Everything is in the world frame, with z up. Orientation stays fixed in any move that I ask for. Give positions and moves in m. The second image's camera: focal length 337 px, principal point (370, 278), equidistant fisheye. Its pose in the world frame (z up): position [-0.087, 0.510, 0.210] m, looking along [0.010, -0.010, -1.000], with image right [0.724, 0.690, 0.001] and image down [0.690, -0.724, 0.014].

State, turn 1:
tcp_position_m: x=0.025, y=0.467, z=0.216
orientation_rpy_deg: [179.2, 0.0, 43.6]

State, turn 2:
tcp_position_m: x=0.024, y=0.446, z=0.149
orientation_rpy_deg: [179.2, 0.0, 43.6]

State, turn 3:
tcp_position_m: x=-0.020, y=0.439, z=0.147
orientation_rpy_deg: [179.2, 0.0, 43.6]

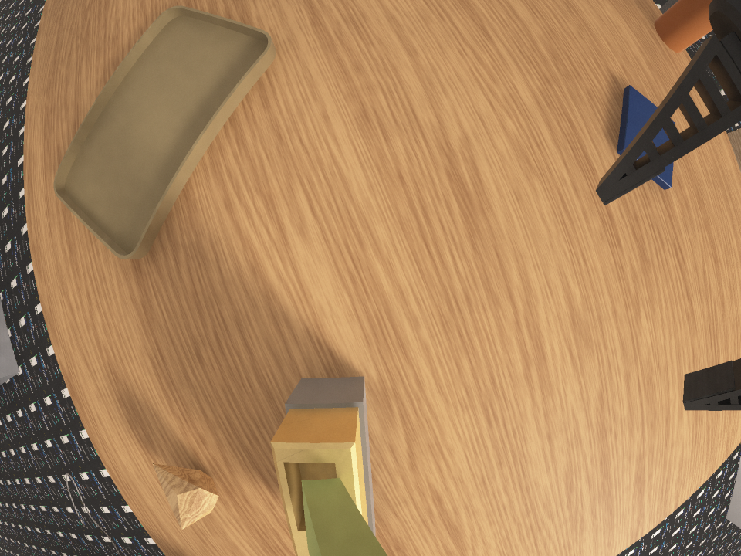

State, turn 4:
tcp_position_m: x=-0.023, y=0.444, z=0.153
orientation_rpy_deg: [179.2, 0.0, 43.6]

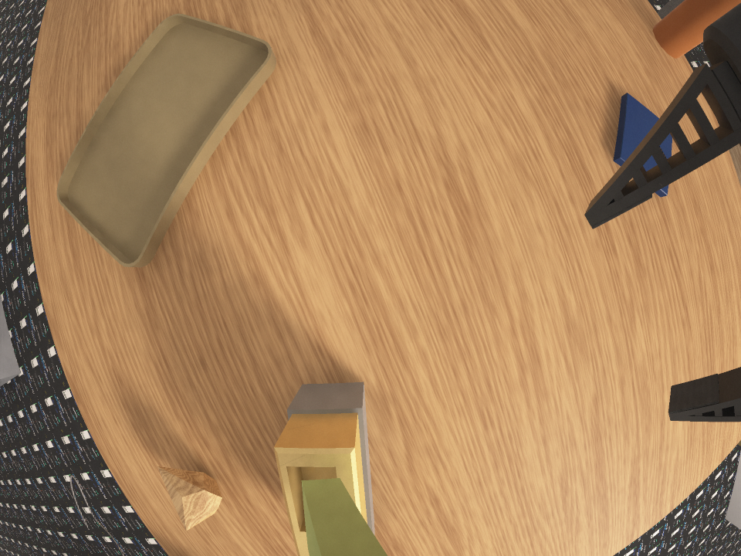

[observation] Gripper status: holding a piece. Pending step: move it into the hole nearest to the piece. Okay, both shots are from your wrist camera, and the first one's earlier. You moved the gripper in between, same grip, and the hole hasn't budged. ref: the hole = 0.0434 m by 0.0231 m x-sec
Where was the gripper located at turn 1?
x=0.025, y=0.467, z=0.216

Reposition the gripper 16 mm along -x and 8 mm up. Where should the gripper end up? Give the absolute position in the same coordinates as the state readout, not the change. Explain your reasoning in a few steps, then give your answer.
Now at x=-0.023, y=0.444, z=0.153
Move by x=-0.016, y=0.000, z=0.008
x: -0.023 - 0.016 = -0.039
y: 0.444 + 0.000 = 0.444
z: 0.153 + 0.008 = 0.161
Final answer: x=-0.039, y=0.444, z=0.161

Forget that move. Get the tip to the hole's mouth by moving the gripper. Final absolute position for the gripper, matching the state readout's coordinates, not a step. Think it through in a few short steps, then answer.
Now at x=-0.023, y=0.444, z=0.153
Move by x=-0.002, y=-0.005, z=-0.013
x: -0.023 - 0.002 = -0.025
y: 0.444 - 0.005 = 0.439
z: 0.153 - 0.013 = 0.140
Final answer: x=-0.025, y=0.439, z=0.140
